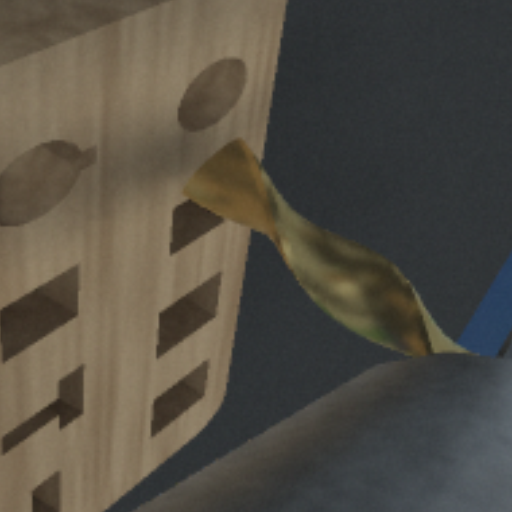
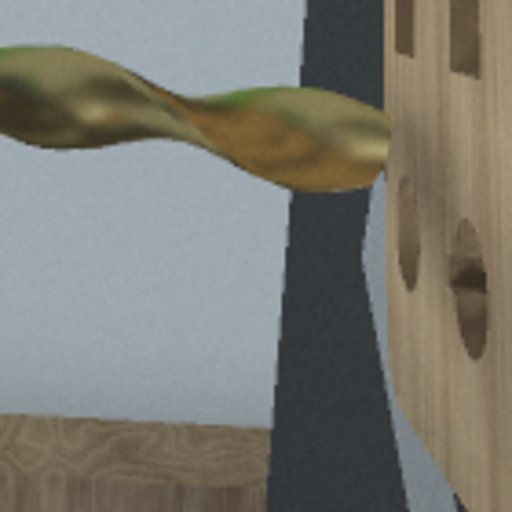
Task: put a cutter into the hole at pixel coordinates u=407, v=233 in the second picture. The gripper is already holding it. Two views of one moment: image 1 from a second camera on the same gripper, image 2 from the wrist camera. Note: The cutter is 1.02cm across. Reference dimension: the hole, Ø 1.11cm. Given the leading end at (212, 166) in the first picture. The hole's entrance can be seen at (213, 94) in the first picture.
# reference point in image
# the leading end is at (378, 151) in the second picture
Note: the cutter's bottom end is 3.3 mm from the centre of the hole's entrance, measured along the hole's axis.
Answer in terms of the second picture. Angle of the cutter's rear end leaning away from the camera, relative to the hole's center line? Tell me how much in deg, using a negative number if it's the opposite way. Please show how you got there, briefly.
If it were straight, the cutter would be seen about 79° from end-on
It's seen about 74° from end-on
Its rear end leans 79 - 74 = 5° towards the camera, so its leading end points away from the camera
=> -5
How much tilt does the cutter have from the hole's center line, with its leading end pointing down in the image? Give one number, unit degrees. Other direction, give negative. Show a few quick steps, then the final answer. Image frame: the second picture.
Leading end at (378, 151)
30 mm back along its center line: (81, 101)
If it were straight, that would be at (77, 139)
The difference has a component of 36.5 px up in the image
At about 10.29 px/mm, that's 36.5 / 10.29 = 3.5 mm
Its rear end leans asin(3.5 / 30) = 7° that way, so its leading end points down in the image
=> +7
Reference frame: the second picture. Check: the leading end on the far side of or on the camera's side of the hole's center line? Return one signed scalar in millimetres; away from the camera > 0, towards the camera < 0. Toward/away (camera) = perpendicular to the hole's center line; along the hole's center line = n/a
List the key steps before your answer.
The second picture: leading end at (378, 151), hole at (407, 233)
The first picture: leading end at (212, 166), hole at (213, 94)
Let g be the gap along the axis, d the offset away from the second picture's camera, and s the offset downward in the second picture
s ≈ -7.7 mm
In the second picture it looks 2.4 mm out along the axis: 0.98 g + 0.2 d + 0.01 s = 2.4
In the first picture it looks 7.8 mm across the axis (down is positive): -0.83 d - 0.55 s = 7.8
Solving: g = 3.4 mm, d = -4.3 mm
=> -4.3
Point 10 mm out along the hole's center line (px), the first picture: (282, 138)
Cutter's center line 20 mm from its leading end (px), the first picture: (335, 267)
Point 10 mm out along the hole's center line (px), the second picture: (306, 228)
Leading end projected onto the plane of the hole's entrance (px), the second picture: (412, 152)
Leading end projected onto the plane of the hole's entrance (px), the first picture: (189, 152)
